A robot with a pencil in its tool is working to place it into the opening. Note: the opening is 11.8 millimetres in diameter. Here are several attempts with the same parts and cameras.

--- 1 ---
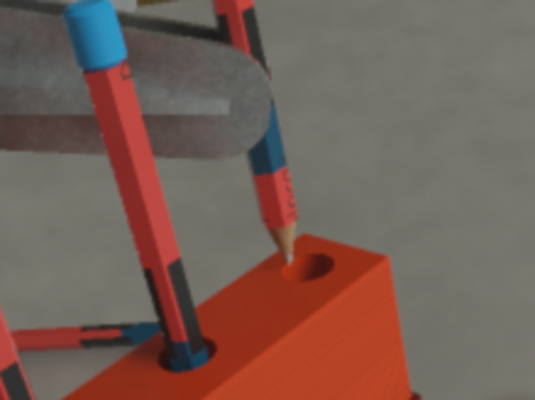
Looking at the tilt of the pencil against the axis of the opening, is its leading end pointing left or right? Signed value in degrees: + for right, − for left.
0
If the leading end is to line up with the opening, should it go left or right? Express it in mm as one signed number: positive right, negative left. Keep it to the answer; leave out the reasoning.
4
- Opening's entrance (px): (308,267)
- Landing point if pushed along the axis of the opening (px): (289,264)

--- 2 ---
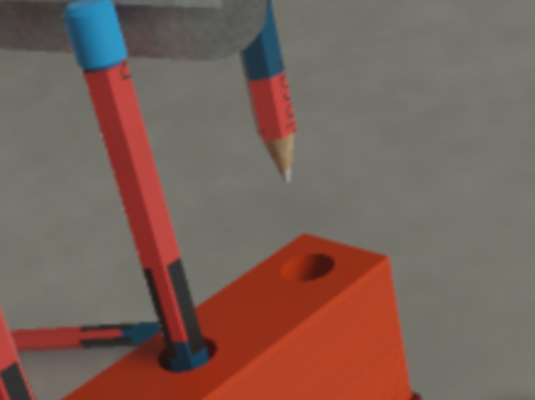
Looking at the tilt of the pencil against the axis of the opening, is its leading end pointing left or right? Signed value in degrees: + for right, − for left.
0
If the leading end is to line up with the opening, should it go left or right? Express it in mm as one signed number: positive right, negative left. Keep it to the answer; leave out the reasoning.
1
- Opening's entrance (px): (308,267)
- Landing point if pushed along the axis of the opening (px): (305,270)

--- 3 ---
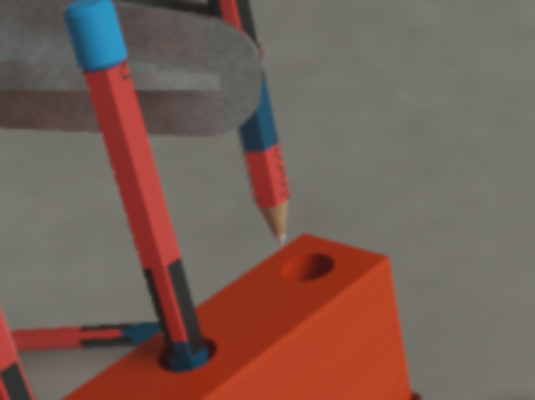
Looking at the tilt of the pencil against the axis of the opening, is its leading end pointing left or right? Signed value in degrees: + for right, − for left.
0
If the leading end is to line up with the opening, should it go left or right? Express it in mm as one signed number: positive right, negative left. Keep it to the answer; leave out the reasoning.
5
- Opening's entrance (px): (308,267)
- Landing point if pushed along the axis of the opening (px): (286,266)

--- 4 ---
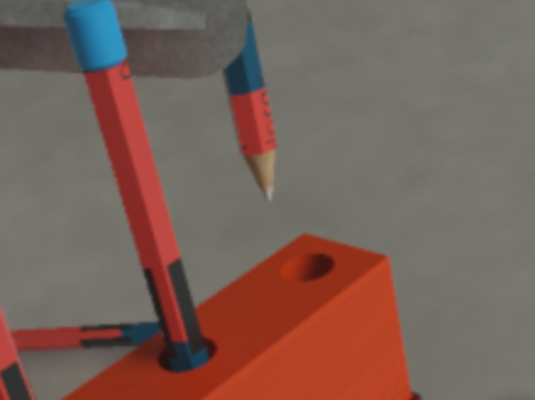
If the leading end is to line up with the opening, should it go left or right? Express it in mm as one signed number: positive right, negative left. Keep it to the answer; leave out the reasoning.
5
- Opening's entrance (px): (308,267)
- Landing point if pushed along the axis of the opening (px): (284,269)

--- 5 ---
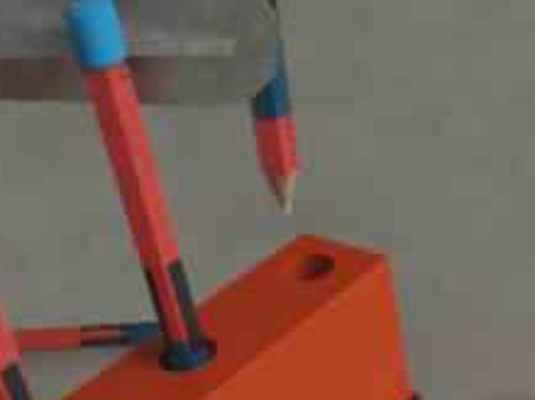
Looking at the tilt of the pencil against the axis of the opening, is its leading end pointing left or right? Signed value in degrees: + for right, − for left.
-3
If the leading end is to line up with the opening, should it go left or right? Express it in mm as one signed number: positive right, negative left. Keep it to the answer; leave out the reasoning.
2
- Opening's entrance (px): (308,267)
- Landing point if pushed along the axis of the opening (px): (299,275)

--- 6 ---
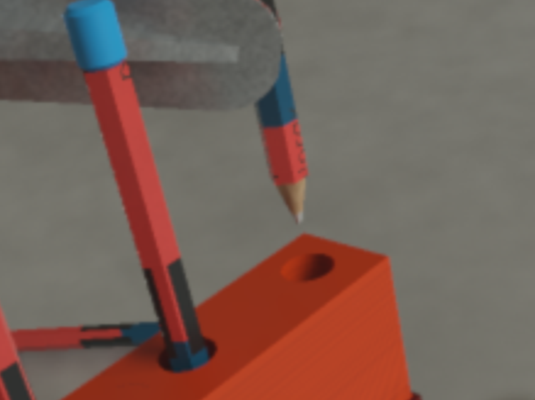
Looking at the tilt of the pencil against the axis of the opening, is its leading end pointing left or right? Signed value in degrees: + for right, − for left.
0
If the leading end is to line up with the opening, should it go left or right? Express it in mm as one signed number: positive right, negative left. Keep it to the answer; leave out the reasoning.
0
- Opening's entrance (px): (308,267)
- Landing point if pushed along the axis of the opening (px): (308,267)

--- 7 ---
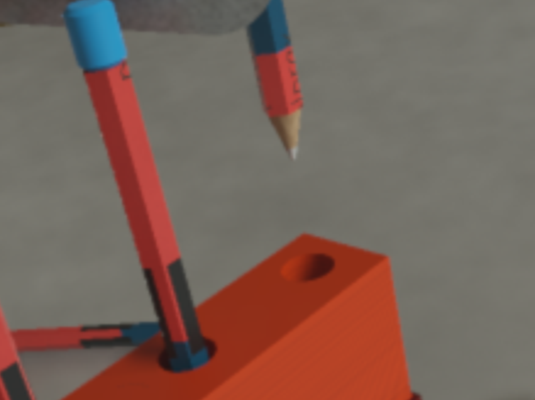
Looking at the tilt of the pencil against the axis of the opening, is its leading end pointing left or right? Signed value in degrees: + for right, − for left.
0
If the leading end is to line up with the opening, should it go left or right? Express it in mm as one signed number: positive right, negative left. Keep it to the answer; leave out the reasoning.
-2
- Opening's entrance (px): (308,267)
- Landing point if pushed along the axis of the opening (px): (315,268)

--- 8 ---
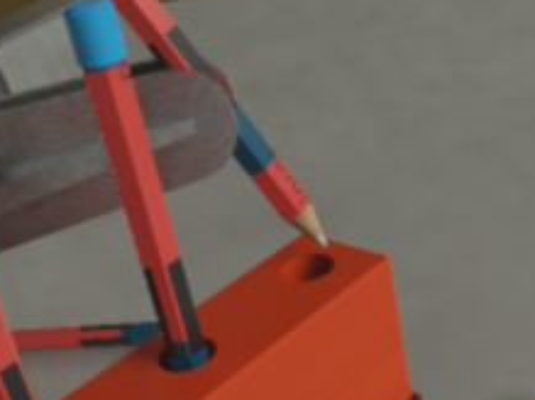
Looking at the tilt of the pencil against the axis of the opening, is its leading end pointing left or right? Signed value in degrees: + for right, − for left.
24
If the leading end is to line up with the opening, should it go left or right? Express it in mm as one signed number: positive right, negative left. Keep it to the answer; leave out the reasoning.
-4
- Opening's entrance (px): (308,267)
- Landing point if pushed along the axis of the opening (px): (326,255)
